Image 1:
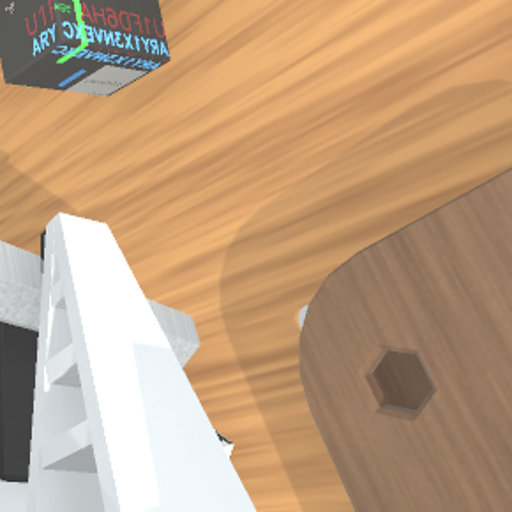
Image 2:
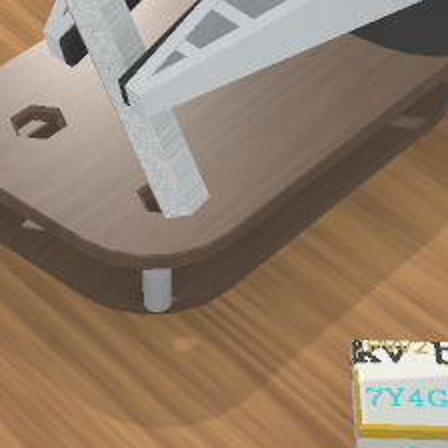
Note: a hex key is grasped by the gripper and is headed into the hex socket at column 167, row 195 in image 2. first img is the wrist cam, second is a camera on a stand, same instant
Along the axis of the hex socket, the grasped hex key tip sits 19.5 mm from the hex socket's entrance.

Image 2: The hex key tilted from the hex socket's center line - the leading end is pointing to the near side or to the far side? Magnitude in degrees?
near side, 3°

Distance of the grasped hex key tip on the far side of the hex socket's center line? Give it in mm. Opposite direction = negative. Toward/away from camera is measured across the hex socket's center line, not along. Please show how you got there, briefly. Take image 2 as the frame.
Image 2: leading end at [184, 202], hex socket at [167, 195]
Image 1: leading end at [175, 341], hex socket at [394, 382]
Let g be the gap along the axis, d the offset away from image 2's camera, and s the offset to the right in image 2
s ≈ 3.0 mm
In image 2 it looks -1.3 mm out along the axis: 0.76 g + 0.65 d = -1.3
In image 1 it looks 26.6 mm out along the axis: 0.47 g - 0.62 d + 0.63 s = 26.6
Solving: g = 19.6 mm, d = -25.0 mm
Answer: -25.0

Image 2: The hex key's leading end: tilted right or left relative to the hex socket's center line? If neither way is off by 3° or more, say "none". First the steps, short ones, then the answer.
Leading end at [184, 202]
30 mm back along its center line: [120, 59]
If it were straight, that would be at [185, 55]
The difference has a component of 64.3 px left
At about 6.42 px/mm, that's 64.3 / 6.42 = 10.0 mm
Its tail end leans asin(10.0 / 30) = 19° that way, so its leading end points right
Answer: right

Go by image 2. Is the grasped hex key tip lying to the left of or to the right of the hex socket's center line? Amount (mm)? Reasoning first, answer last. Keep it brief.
Leading end at [184, 202], hex socket at [167, 195]
Gap along the axis ≈ 19.5 mm
Pushed straight in, it lands at [184, 288]
Its miss has a component of 16.9 px right
Scale that way ≈ 5.56 px/mm
Offset = 16.9 / 5.56 = 3.0 mm
Answer: right, 3.0 mm
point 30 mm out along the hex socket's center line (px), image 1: [275, 420]
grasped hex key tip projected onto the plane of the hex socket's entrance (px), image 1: [251, 327]

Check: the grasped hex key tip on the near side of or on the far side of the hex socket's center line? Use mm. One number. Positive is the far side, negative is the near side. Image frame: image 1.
21.5

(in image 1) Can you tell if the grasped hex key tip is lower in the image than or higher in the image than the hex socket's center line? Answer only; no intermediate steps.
higher

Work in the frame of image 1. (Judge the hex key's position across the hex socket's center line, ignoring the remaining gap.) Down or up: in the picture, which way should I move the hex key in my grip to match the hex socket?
down
